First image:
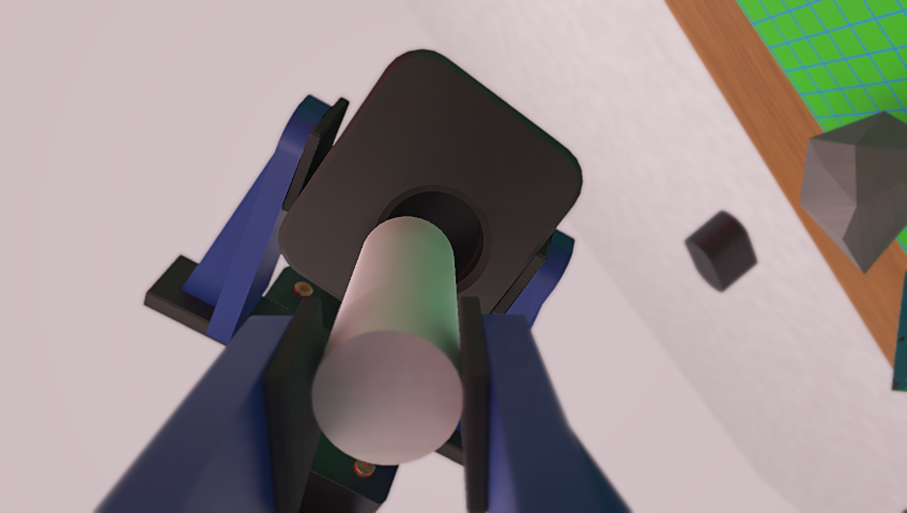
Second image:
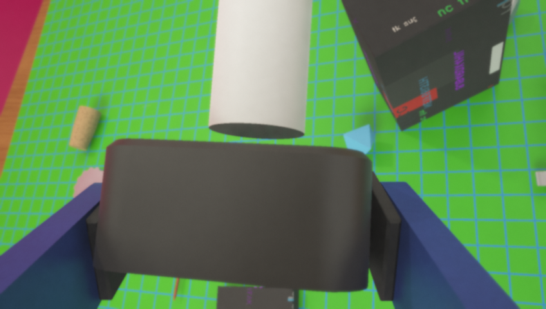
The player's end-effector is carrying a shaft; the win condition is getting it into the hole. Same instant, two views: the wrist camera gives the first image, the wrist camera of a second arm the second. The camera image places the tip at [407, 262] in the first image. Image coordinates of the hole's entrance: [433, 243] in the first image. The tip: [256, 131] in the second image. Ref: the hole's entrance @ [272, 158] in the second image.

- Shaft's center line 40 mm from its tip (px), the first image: [392, 362]
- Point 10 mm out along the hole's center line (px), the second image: [275, 104]
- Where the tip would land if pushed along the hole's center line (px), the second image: [255, 154]
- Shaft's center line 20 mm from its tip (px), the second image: [264, 21]

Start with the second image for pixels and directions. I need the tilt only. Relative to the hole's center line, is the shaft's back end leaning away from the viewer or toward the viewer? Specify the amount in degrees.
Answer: Toward, 0.7 degrees
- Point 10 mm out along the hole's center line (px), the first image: [432, 259]
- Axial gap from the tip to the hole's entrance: 4.0 mm
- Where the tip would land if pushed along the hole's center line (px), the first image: [408, 255]

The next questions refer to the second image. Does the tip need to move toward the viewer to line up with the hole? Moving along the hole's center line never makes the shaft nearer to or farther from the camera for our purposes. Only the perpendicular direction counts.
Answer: No

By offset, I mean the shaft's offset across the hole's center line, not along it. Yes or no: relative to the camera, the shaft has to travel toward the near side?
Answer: No

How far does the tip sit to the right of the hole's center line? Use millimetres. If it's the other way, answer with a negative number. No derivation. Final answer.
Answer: -3.1

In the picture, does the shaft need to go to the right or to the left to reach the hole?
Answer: It needs to go to the right.

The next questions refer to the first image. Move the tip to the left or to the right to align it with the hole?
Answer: Right

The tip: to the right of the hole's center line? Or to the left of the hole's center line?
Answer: Left
